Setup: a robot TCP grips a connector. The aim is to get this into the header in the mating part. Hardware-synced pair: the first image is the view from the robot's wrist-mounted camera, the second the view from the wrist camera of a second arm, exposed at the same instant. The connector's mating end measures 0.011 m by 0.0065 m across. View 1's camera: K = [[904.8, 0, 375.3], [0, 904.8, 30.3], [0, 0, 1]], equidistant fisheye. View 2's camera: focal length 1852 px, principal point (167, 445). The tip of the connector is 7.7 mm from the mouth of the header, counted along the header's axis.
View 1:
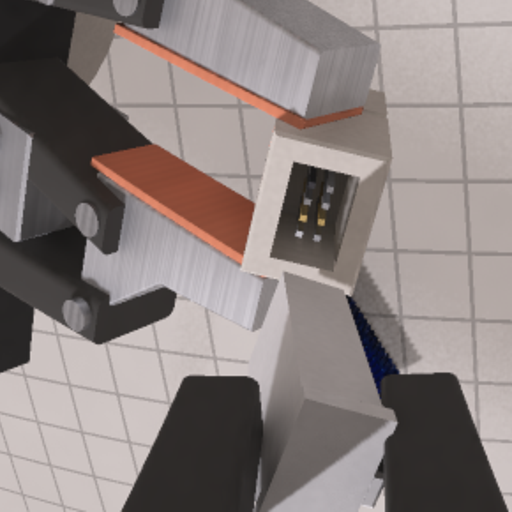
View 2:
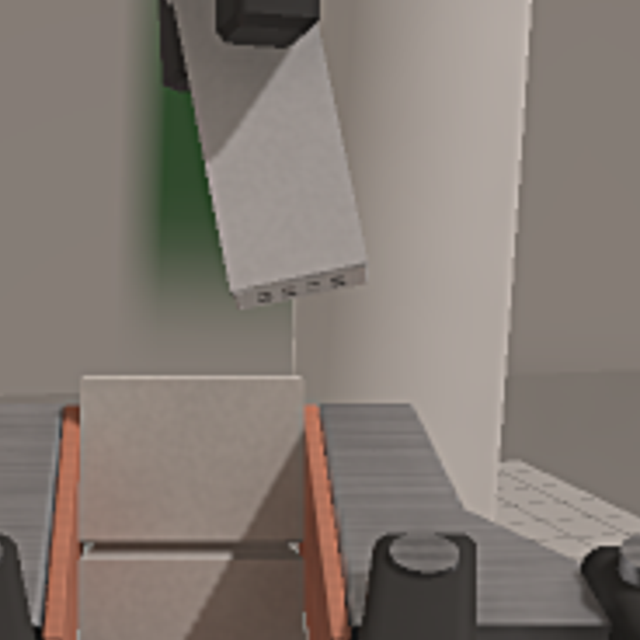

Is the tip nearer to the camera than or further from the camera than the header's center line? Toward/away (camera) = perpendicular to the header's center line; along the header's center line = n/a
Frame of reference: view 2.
Further

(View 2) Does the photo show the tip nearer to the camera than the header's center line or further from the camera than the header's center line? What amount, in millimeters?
Further, 1 mm

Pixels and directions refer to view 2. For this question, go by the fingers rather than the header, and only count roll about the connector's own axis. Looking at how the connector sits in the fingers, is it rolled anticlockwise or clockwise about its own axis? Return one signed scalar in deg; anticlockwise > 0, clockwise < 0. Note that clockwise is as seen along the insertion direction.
-22

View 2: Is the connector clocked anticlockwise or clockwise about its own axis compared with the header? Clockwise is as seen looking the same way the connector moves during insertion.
Clockwise

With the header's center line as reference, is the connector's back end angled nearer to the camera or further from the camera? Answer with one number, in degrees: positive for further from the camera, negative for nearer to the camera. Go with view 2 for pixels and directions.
4

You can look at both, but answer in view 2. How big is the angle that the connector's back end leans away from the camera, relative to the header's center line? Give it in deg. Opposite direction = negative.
4

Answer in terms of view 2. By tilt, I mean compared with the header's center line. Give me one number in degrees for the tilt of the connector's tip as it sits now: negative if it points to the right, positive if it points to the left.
-11°
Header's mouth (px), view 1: (313, 218)
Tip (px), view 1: (295, 326)
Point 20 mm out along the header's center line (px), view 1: (305, 318)
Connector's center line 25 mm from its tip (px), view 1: (317, 451)
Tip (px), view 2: (301, 289)
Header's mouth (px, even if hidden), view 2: (190, 383)
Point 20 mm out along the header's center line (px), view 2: (190, 136)
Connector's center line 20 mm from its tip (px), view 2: (254, 55)
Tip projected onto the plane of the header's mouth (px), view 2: (302, 384)
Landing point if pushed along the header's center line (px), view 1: (298, 289)

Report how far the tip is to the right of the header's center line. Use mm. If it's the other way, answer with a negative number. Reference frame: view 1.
-1

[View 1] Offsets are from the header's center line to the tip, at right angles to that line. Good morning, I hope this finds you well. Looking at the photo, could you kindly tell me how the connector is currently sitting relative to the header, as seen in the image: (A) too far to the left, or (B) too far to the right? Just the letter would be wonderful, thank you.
A

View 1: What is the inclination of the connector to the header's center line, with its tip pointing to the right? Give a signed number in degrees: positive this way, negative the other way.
-6
